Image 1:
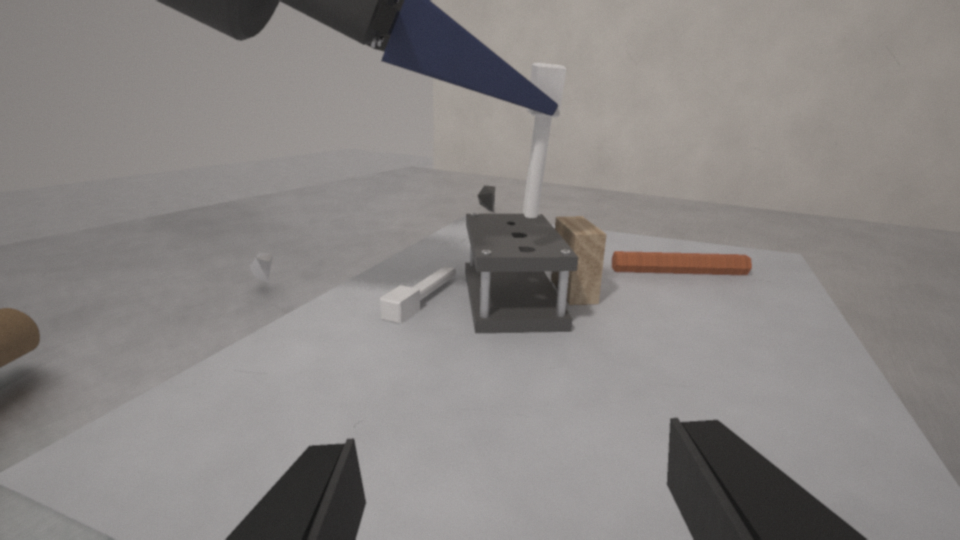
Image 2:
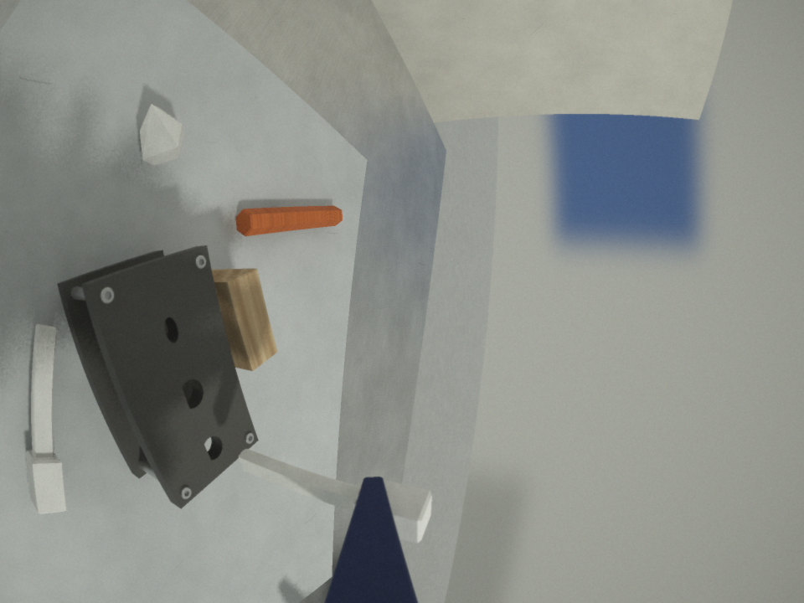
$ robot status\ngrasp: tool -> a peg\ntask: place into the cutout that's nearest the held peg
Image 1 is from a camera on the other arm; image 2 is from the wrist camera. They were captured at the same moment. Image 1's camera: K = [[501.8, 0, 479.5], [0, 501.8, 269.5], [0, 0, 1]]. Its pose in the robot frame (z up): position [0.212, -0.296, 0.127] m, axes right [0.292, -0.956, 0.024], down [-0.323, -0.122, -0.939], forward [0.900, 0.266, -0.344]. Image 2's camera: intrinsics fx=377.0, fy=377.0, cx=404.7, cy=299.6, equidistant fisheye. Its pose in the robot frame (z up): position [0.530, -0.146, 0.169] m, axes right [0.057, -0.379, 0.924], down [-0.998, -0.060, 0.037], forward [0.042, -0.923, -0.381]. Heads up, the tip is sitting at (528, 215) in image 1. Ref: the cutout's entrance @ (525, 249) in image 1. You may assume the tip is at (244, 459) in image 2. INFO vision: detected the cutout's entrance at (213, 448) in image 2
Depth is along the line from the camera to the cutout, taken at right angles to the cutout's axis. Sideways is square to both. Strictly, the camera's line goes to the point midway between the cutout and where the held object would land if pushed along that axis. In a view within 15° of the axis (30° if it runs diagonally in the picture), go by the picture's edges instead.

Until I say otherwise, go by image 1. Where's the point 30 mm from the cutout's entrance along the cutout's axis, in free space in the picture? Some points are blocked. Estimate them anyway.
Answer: (528, 194)
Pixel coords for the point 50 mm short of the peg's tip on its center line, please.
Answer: (542, 118)
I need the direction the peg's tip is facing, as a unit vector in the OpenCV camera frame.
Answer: [-0.09, 0.91, 0.42]
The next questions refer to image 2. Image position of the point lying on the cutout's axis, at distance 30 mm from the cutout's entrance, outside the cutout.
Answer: (262, 469)
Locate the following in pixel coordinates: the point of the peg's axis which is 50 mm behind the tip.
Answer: (357, 499)
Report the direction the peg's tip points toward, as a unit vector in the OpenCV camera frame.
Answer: [-0.95, -0.10, 0.31]
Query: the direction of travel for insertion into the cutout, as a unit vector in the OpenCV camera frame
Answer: [-0.92, -0.04, 0.38]
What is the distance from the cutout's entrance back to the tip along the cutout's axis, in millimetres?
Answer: 18.9 mm
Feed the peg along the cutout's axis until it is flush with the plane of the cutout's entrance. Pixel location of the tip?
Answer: (214, 446)
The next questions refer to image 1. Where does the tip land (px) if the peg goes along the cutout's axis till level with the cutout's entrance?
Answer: (526, 249)
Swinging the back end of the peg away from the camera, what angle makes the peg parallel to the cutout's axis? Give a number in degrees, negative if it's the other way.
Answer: +4.1
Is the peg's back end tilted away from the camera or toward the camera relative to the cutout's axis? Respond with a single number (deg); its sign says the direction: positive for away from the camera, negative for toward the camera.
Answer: -4.1
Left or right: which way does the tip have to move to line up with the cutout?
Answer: left
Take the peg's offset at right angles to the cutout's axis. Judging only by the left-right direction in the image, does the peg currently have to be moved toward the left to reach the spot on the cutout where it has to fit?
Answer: Yes
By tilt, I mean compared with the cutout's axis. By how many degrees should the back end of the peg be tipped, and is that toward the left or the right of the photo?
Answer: 4.1°, toward the left.
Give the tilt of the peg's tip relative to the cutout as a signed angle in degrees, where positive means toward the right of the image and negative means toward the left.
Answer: -4.1°
